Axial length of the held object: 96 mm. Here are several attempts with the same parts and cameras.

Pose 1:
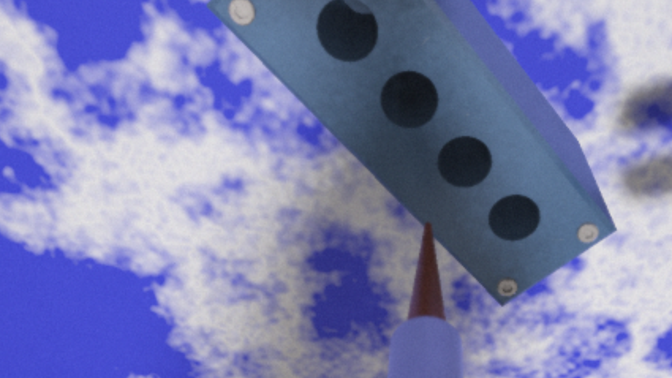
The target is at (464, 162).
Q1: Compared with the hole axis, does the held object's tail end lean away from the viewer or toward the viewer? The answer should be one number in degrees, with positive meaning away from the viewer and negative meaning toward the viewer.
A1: 0
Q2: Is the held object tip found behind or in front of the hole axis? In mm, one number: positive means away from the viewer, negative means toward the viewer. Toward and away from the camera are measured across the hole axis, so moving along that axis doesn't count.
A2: 10.8
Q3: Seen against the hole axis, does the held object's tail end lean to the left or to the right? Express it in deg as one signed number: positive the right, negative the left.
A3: 0
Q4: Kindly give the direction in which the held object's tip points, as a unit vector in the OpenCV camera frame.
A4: [0.00, -0.60, 0.80]

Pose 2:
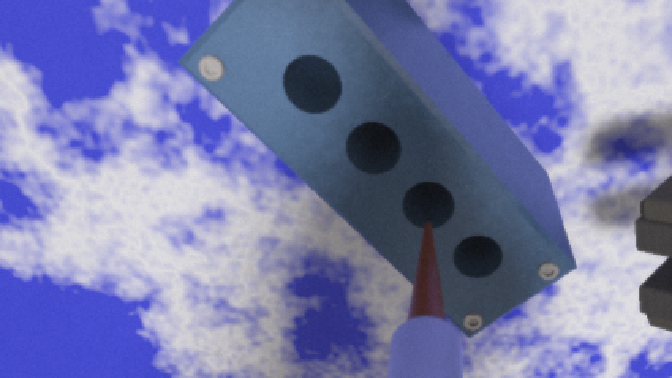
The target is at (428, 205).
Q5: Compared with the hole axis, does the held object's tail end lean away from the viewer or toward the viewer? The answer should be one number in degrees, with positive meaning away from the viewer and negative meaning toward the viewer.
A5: 0
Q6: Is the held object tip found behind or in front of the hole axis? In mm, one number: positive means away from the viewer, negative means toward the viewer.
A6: 0.0
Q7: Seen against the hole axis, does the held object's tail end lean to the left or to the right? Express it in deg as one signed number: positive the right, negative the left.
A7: 0
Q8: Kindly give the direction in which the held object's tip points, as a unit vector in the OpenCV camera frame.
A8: [0.00, -0.60, 0.80]

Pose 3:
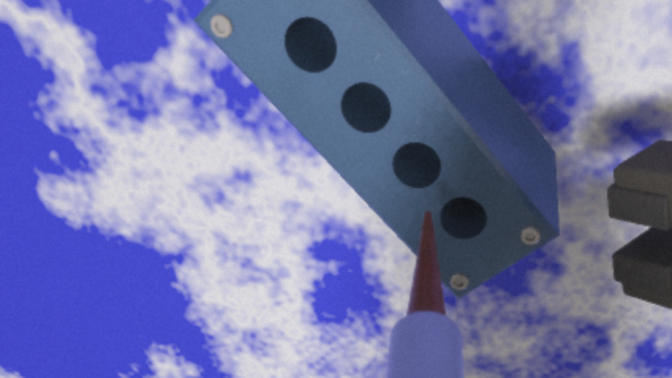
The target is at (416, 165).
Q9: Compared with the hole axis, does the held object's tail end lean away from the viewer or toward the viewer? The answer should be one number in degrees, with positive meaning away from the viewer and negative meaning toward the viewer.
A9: 0
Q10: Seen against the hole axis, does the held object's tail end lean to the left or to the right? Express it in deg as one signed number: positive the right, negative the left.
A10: 7
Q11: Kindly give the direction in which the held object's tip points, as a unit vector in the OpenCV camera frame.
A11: [0.00, -0.63, 0.78]

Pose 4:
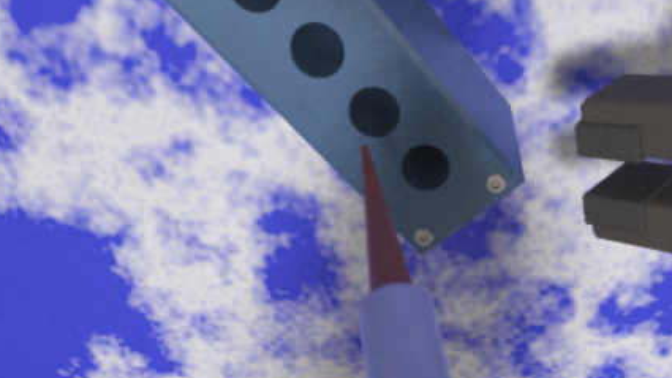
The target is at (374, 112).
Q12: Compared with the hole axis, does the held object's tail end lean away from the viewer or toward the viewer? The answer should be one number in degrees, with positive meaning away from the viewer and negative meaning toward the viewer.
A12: 11
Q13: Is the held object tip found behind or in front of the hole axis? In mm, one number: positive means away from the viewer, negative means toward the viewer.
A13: -3.0
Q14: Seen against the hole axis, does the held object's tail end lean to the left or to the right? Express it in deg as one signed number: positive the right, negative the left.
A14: 16
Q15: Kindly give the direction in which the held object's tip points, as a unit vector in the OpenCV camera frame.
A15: [-0.18, -0.77, 0.61]
